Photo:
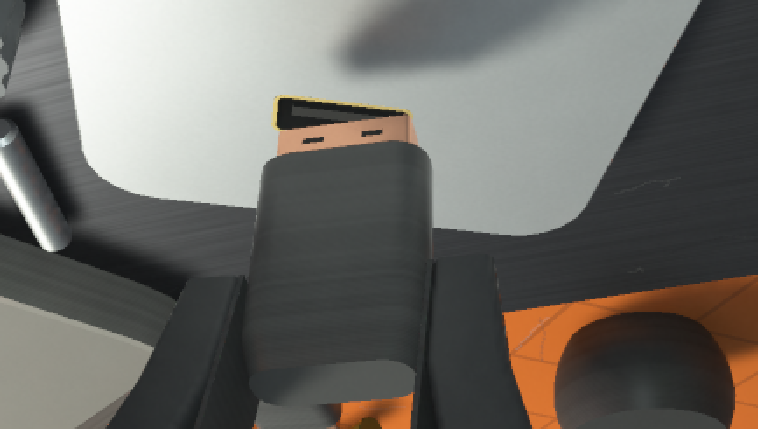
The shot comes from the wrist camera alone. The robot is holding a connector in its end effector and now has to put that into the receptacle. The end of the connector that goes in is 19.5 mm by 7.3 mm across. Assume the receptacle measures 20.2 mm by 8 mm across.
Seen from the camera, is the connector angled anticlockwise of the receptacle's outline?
Yes
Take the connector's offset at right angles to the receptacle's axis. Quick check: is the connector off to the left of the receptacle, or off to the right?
It's off to the right.
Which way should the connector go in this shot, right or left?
It should go left.
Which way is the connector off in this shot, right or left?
It's off to the right.
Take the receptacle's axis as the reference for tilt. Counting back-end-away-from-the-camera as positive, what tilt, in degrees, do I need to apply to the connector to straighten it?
5.2 degrees
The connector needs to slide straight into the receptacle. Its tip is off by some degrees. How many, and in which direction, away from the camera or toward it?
5.2 degrees, away from the camera.
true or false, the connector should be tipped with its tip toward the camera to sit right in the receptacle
true
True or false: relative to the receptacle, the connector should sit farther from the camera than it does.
True
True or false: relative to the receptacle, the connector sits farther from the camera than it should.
False
